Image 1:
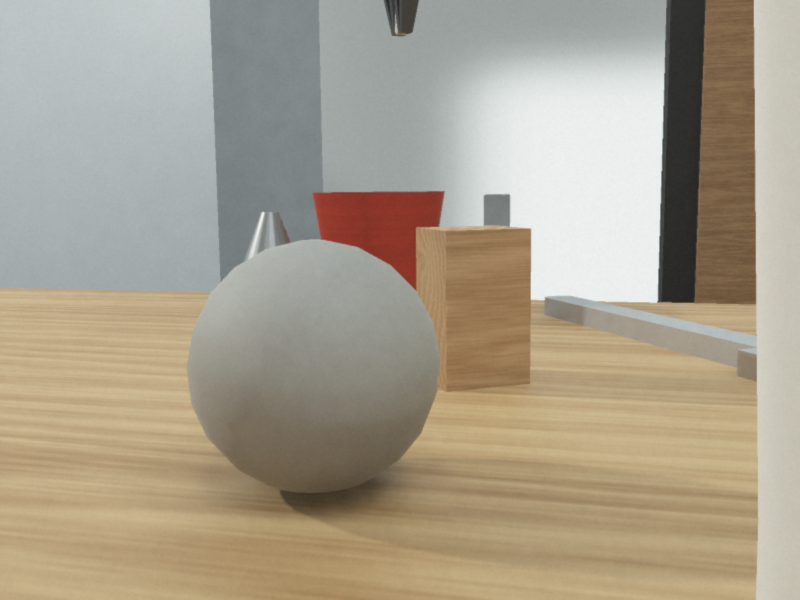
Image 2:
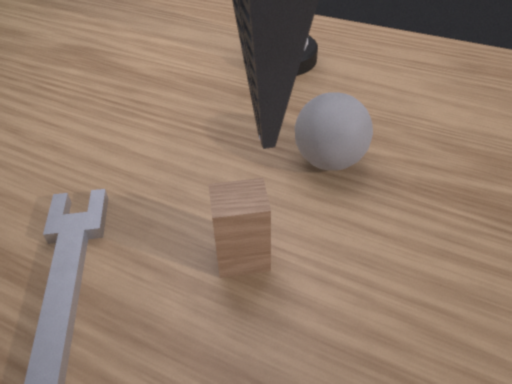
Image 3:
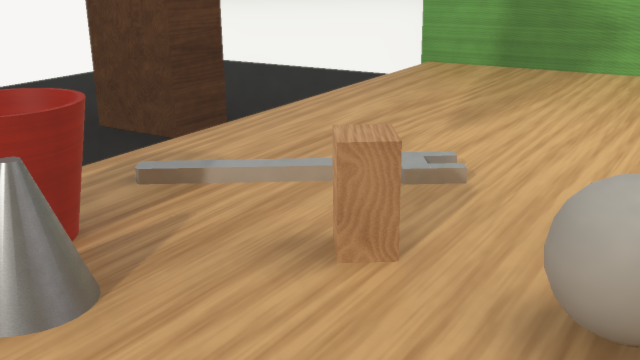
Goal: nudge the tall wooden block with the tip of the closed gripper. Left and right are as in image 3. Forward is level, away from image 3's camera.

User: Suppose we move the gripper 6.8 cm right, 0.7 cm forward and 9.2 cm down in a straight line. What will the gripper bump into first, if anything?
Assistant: The tall wooden block
